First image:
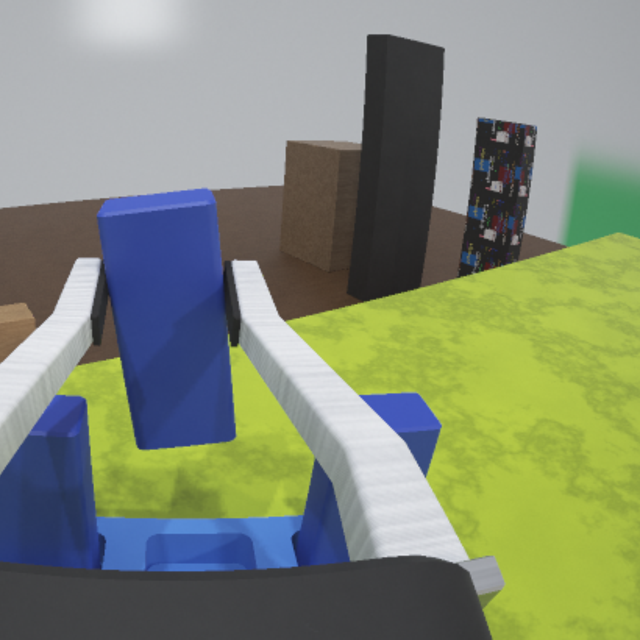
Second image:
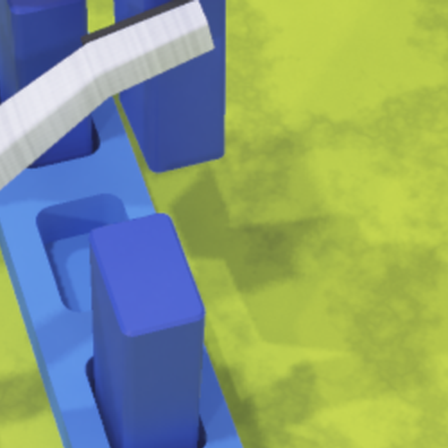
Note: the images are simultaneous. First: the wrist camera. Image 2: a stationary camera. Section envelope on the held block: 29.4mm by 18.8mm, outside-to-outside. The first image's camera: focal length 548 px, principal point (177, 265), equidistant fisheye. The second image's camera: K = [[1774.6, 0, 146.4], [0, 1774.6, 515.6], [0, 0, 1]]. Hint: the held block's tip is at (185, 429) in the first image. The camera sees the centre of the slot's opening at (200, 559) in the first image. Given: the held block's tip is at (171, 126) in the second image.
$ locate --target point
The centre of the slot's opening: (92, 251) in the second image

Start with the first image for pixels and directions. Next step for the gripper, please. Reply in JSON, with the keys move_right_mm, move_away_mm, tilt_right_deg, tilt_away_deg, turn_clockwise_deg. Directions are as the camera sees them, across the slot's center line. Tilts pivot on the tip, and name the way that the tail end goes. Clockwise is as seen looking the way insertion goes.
{"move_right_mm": 6.4, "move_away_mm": -21.3, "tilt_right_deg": 8, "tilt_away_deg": 1, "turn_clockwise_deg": 0}
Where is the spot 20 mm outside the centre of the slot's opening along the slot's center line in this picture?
(203, 515)
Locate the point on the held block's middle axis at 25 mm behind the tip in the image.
(176, 358)
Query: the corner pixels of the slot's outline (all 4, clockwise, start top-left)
(146, 533), (251, 532), (259, 586), (143, 587)
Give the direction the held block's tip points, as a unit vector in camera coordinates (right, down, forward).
[0.11, 0.94, 0.31]
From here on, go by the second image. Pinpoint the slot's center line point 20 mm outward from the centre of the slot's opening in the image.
(91, 203)
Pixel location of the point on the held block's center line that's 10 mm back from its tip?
(170, 95)
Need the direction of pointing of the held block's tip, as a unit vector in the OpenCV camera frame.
[0.03, 0.57, 0.82]
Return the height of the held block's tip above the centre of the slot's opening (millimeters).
35
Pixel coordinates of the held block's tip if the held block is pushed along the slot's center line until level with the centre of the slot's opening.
(168, 216)
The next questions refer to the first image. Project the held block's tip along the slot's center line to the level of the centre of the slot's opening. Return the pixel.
(182, 512)
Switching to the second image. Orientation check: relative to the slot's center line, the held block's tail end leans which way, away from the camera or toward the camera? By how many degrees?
7.2° away
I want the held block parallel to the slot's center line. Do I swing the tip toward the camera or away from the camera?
away
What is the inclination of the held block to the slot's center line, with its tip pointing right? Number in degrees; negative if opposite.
2.1
